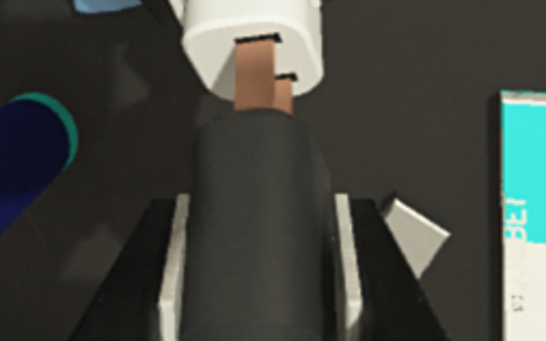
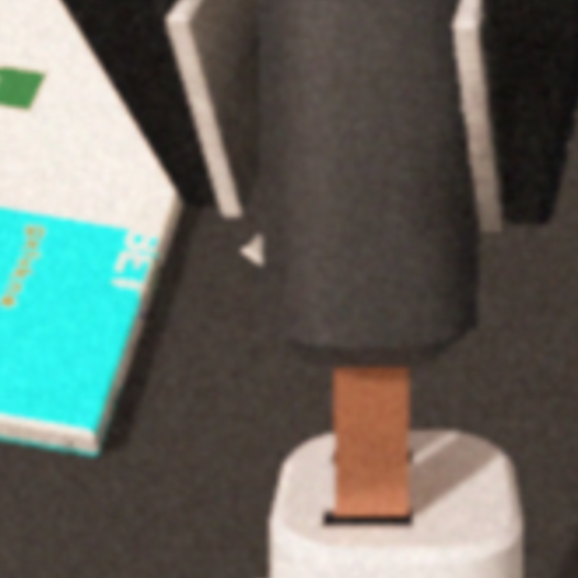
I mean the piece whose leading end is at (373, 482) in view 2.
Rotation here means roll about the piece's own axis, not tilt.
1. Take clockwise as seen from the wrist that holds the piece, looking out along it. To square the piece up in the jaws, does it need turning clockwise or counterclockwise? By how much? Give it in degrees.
14° clockwise
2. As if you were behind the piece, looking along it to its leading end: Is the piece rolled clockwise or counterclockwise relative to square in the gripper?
counterclockwise
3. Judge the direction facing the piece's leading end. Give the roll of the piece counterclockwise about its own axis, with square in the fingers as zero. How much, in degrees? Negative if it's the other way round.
-14
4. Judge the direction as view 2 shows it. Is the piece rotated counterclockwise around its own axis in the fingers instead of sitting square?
yes
